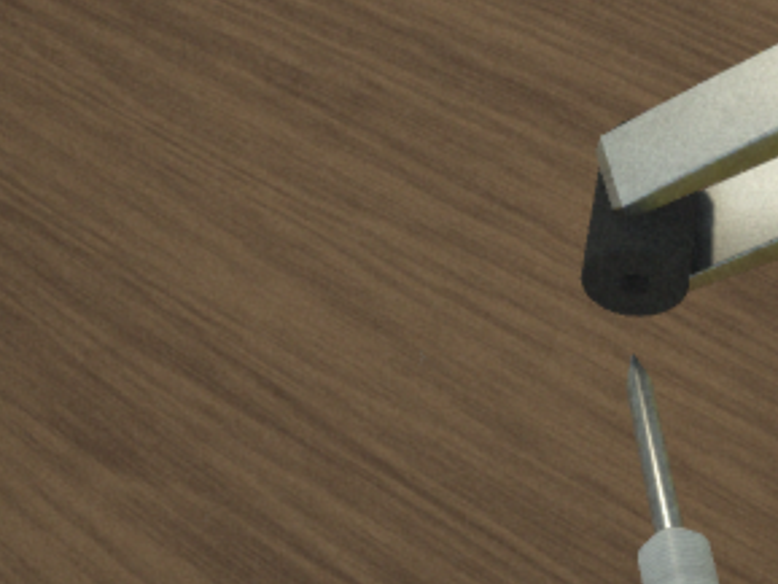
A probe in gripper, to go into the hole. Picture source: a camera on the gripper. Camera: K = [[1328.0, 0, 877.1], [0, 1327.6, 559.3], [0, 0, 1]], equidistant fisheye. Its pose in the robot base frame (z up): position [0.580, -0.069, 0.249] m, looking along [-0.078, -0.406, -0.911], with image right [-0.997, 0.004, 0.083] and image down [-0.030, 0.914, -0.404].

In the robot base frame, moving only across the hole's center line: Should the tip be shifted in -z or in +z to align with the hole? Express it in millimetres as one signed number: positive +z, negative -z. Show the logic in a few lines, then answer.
Move right ≈ -1.0 mm, along [-0.99, 0.01, -0.14]
Move away from the camera ≈ -5.3 mm, along [0.14, 0.09, -0.99]
z: -1.0 × -0.14 + -5.3 × -0.99 = 5.4 mm
Answer: +5.4
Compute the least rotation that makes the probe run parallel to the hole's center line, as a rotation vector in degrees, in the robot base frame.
[-6, 1, -14]
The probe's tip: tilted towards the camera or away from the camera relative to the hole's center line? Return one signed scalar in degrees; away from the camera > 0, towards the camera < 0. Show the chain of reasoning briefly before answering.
If it were straight, the probe would be seen about 53° from end-on
It's seen about 46° from end-on
Its tail end leans 53 - 46 = 7° towards the camera, so its tip points away from the camera
Answer: +7
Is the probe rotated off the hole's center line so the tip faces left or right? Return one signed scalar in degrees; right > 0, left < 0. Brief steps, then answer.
Tip at (633, 355)
30 mm back along its center line: (669, 530)
If it were straight, that would be at (612, 548)
The difference has a component of 54.3 px right
At about 8.14 px/mm, that's 54.3 / 8.14 = 6.7 mm
Its tail end leans asin(6.7 / 30) = 13° that way, so its tip points left
Answer: -13
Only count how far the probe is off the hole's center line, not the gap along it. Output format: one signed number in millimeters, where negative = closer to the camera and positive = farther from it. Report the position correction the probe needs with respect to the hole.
-5.3
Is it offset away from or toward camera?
Away
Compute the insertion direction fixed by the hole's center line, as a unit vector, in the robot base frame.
[0.00, -1.00, -0.09]
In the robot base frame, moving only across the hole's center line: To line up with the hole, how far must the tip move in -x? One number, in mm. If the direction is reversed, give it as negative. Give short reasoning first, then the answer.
Move right ≈ -1.0 mm, along [-0.99, 0.01, -0.14]
Move away from the camera ≈ -5.3 mm, along [0.14, 0.09, -0.99]
x: -1.0 × -0.99 + -5.3 × 0.14 = 0.2 mm
Answer: -0.2
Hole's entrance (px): (634, 284)
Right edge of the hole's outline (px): (649, 286)
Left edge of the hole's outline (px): (618, 282)
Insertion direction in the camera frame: [-0.01, -0.87, 0.49]
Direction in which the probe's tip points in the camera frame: [-0.26, -0.80, 0.54]
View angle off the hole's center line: 50 deg
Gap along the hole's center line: 8.1 mm
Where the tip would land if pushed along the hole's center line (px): (638, 309)
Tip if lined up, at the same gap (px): (628, 330)
